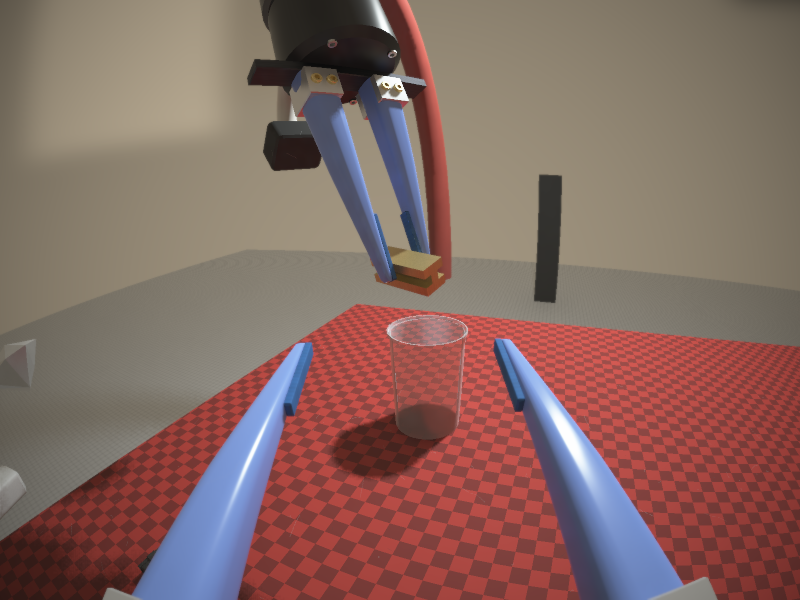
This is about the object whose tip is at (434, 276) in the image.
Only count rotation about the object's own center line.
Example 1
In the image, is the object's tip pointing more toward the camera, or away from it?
Toward
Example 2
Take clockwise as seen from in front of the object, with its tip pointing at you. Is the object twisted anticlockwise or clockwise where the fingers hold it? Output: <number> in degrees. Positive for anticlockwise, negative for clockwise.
+18
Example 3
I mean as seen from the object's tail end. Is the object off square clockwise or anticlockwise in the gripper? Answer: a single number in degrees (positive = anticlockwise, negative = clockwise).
-18
